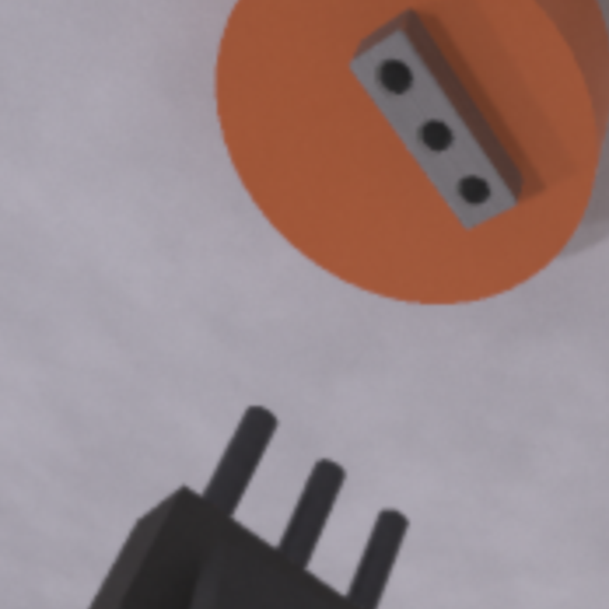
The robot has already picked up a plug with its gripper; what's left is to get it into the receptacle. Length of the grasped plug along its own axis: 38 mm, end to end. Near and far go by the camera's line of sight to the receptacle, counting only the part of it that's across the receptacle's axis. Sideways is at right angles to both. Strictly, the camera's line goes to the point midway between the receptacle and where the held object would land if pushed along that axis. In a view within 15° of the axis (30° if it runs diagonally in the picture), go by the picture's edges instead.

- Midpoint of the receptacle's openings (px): [435, 138]
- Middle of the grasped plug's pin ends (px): [330, 470]
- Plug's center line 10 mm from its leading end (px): [306, 524]
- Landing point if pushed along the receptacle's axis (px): [447, 159]
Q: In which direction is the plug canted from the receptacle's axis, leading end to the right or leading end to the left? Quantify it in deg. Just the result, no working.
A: 2.4° right
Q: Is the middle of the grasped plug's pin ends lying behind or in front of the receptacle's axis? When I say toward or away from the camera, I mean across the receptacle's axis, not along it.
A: Behind
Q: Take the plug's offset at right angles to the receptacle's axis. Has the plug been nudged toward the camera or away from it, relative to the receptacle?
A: Away from it
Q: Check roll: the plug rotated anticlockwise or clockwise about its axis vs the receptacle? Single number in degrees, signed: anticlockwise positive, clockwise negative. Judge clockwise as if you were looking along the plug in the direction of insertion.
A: 12.0
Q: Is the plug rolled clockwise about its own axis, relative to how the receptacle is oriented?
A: No
